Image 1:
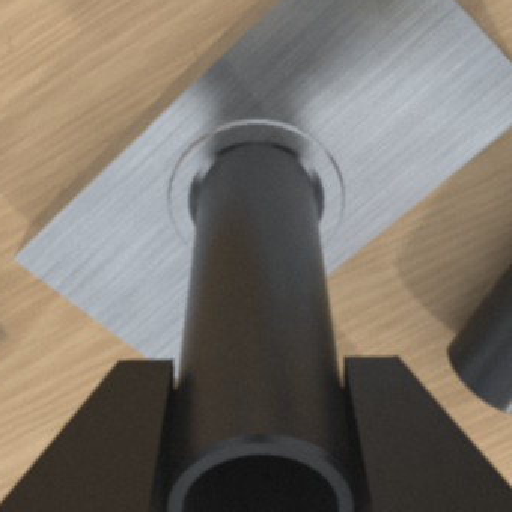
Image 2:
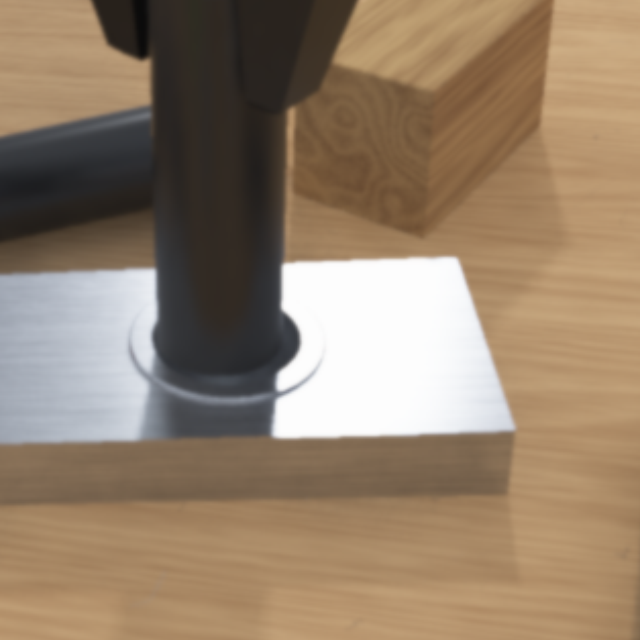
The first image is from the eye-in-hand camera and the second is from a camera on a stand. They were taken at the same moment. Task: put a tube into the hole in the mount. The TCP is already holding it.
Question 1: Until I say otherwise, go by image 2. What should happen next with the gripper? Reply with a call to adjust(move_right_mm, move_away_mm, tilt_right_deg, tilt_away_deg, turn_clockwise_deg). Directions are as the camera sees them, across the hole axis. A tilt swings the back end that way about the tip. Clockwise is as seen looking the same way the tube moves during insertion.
adjust(1.2, 1.3, 0, 0, 0)
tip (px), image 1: (256, 197)
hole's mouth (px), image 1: (256, 202)
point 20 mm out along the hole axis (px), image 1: (257, 259)
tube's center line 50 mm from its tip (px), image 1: (259, 376)
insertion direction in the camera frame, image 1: [-0.02, -0.43, 0.90]
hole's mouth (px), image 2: (226, 337)
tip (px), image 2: (219, 336)
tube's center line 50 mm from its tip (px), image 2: (219, 86)
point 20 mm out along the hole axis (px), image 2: (226, 243)
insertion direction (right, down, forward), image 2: [0.09, 0.85, 0.52]
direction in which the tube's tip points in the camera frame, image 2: [0.09, 0.85, 0.52]
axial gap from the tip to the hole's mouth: 1.1 mm
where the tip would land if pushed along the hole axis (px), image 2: (219, 341)
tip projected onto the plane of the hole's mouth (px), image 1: (256, 194)
